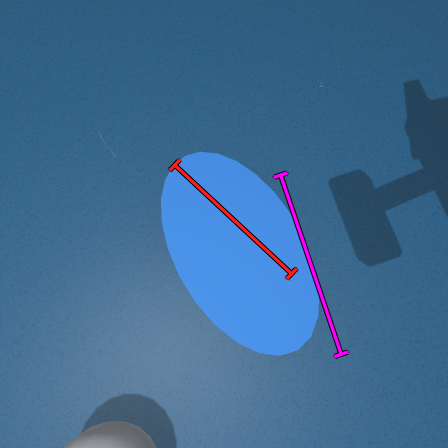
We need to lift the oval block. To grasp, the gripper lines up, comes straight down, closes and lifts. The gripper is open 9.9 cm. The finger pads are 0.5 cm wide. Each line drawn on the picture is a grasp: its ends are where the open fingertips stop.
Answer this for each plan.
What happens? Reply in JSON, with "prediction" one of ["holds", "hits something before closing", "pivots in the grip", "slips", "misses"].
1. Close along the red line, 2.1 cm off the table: {"prediction": "hits something before closing"}
